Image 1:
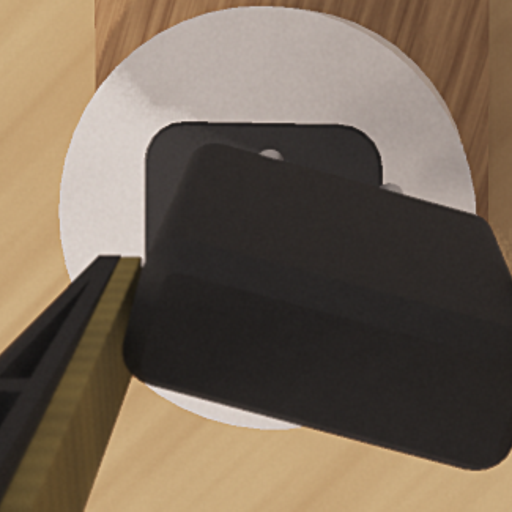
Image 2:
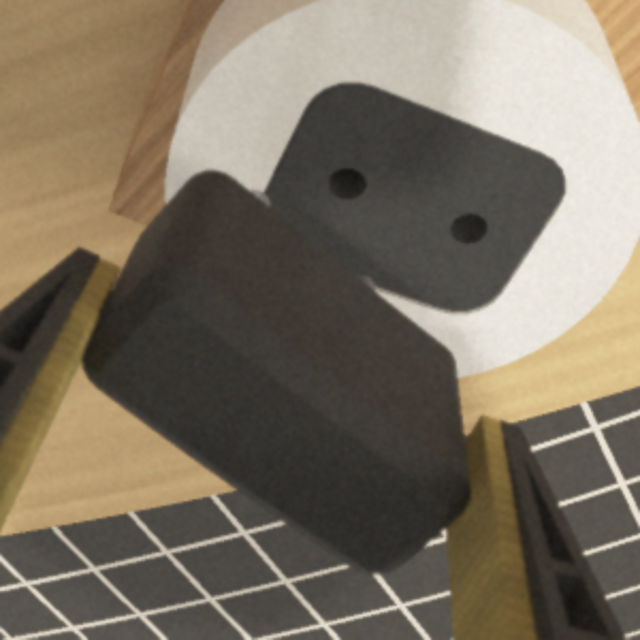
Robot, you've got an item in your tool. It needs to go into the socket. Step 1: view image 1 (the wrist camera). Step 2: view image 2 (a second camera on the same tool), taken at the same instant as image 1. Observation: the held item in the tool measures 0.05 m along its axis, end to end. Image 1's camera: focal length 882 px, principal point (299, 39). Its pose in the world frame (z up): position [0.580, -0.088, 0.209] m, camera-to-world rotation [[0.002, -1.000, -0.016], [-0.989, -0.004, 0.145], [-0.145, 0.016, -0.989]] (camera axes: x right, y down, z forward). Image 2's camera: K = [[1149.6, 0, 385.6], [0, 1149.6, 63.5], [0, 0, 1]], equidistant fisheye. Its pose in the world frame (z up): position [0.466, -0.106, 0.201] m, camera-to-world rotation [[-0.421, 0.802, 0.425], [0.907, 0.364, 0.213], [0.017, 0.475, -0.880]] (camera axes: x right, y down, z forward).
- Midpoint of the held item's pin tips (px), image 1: (329, 178)
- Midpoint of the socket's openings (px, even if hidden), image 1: (260, 219)
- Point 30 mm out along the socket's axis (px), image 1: (216, 271)
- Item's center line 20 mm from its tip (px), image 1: (330, 236)
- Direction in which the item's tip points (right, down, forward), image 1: [0.03, -0.23, 0.97]
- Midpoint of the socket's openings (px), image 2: (409, 206)
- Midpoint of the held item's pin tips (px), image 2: (307, 245)
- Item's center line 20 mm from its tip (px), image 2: (297, 311)
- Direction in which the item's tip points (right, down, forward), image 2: [0.00, -0.25, 0.97]
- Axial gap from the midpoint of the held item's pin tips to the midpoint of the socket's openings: 5.8 mm
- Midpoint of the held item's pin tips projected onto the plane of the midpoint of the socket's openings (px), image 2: (309, 220)
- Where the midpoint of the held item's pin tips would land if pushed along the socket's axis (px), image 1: (334, 172)
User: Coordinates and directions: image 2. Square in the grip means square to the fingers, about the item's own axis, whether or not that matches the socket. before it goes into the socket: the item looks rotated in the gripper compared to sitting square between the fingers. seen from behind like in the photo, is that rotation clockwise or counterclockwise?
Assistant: clockwise
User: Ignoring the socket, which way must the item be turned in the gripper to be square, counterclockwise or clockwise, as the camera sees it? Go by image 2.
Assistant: It must be turned counterclockwise in the gripper.
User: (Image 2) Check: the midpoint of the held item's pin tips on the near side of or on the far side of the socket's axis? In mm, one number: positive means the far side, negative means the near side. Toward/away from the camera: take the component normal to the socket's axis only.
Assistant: 2.5
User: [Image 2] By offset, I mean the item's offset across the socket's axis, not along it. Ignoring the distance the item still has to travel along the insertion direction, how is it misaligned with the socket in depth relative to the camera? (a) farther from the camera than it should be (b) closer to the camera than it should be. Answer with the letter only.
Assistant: a
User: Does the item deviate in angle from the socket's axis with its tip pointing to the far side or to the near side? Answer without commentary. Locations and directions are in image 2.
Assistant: Far side
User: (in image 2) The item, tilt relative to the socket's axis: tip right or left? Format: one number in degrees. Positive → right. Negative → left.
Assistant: 1
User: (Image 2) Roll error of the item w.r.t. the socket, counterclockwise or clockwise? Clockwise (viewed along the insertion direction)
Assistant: Clockwise
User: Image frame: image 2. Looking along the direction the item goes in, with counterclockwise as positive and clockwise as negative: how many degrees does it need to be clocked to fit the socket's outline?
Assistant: 17°
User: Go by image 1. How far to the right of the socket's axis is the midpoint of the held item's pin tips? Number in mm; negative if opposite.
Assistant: 11.9
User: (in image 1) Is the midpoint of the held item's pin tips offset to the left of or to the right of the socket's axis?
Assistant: Right
